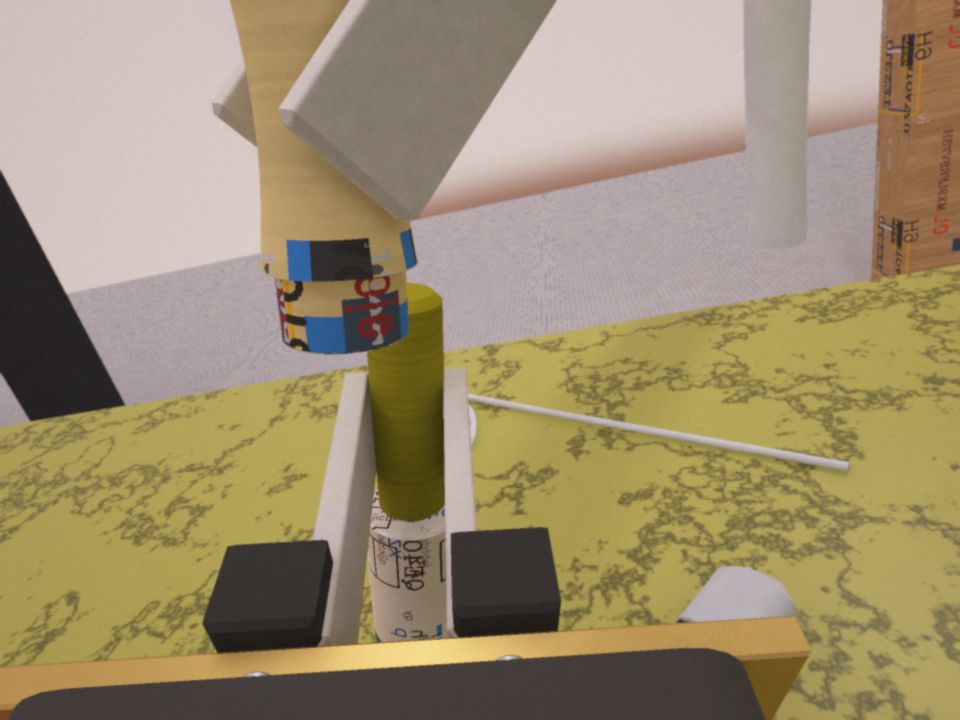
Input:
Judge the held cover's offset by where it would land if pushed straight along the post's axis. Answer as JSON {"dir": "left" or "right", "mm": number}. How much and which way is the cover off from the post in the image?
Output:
{"dir": "left", "mm": 10.9}

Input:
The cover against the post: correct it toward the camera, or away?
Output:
away

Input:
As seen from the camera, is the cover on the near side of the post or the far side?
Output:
near

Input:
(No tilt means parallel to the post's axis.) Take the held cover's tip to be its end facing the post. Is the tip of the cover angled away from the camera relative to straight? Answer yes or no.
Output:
no
